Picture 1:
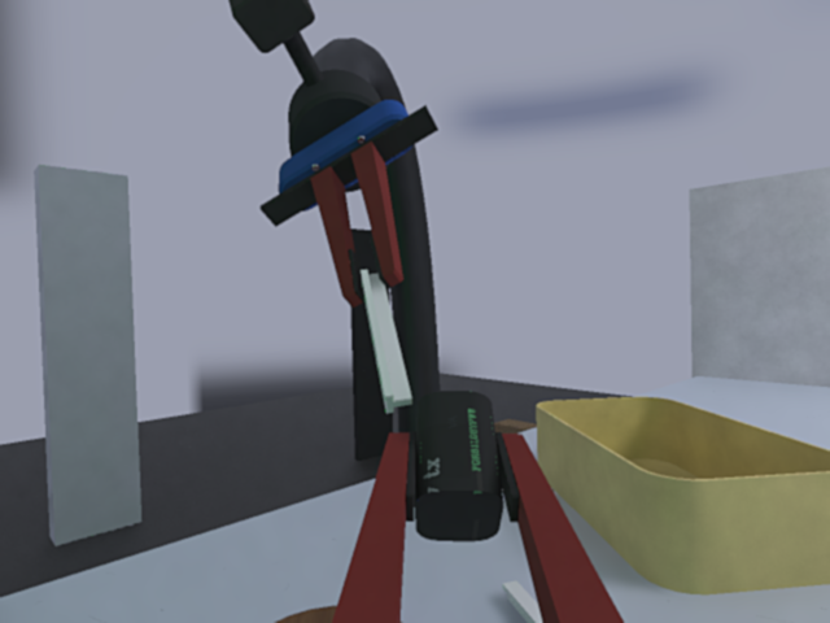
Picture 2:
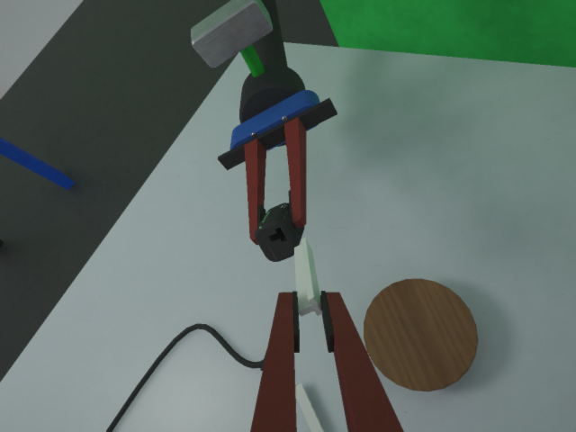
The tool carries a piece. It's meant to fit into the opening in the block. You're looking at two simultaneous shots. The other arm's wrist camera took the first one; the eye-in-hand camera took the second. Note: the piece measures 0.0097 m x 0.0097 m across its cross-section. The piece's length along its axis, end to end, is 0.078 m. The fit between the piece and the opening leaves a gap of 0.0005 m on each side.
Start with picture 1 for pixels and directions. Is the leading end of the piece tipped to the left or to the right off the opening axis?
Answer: Right

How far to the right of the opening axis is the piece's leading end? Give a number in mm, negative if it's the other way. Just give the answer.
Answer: -15.8

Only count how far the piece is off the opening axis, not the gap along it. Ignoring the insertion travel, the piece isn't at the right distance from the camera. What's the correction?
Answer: Bring it closer to the camera.

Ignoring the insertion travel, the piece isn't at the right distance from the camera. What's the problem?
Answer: It's too far from the camera.
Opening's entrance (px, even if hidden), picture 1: (443, 406)
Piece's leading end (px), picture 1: (399, 403)
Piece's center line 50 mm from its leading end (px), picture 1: (379, 315)
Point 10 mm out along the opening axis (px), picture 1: (442, 384)
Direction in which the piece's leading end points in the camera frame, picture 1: [0.19, 0.65, -0.74]
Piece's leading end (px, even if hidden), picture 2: (302, 246)
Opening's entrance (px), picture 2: (276, 236)
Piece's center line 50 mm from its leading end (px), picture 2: (305, 281)
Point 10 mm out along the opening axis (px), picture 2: (273, 243)
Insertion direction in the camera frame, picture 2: [0.18, -0.37, 0.91]
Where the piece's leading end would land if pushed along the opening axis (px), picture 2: (304, 240)
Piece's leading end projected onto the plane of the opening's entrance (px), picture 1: (398, 424)

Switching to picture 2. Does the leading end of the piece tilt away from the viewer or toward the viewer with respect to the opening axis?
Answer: Away

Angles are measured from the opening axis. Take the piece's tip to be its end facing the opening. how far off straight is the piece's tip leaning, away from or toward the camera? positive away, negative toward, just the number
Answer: +9°
